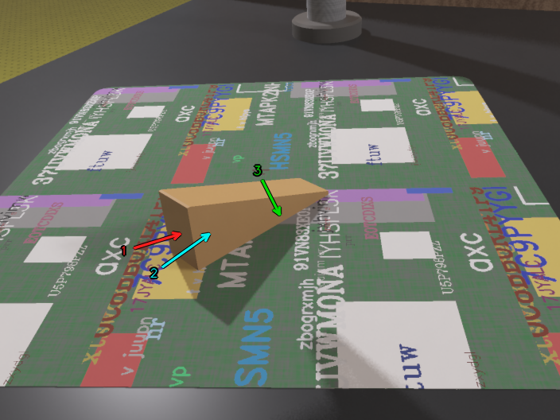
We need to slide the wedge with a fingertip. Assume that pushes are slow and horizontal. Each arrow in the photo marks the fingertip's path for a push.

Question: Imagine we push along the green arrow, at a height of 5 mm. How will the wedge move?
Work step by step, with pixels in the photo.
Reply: The push goes from [262, 180] to [279, 214].
In the photo, it goes mostly down.
The center of mass is at [233, 212]. Projected to the push's height, it's at [234, 225].
The push's line passes right of the center of mass.
Pushing down, right of the center of mass, turns it clockwise.
Answer: It slides, and turns clockwise by about 30° (seen from above).
